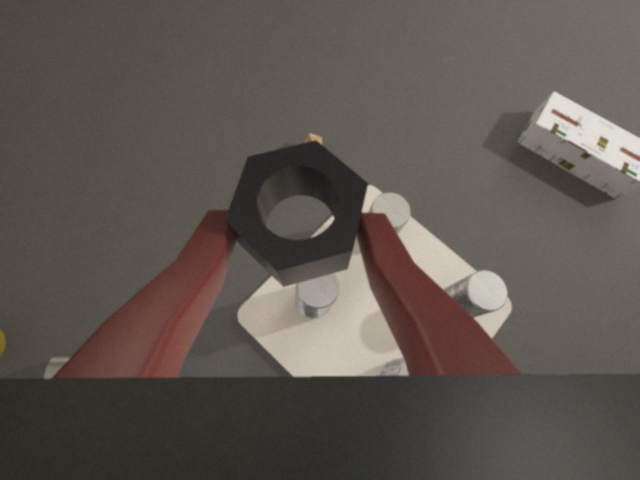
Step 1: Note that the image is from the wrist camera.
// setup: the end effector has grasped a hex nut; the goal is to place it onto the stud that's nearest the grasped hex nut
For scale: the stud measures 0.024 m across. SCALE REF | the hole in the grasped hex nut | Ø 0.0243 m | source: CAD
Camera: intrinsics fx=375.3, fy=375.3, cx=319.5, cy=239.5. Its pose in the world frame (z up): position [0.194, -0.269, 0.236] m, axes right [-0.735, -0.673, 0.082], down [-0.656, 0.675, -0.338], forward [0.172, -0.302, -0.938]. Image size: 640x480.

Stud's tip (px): (318, 286)
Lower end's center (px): (300, 226)
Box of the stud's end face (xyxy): [297, 267, 338, 307]
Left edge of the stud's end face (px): (297, 286)
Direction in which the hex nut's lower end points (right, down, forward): [0.00, 0.34, 0.94]
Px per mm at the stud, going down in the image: 1.9
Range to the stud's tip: 20.1 cm
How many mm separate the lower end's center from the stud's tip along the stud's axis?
Unclear from nearly end-on: probably 61 to 82 mm. A side view would help.
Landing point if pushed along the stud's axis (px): (296, 277)
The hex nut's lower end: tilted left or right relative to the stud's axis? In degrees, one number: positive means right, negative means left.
4
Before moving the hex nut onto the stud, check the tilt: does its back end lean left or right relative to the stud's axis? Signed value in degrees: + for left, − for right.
4
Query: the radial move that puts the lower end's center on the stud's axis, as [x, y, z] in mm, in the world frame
[-11.8, -4.5, 0.0]
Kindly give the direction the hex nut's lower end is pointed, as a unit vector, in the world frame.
[-0.06, -0.05, -1.00]
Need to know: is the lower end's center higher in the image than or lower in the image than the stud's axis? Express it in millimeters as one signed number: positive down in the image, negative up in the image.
-5
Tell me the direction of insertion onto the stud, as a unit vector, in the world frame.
[0.00, 0.00, -1.00]
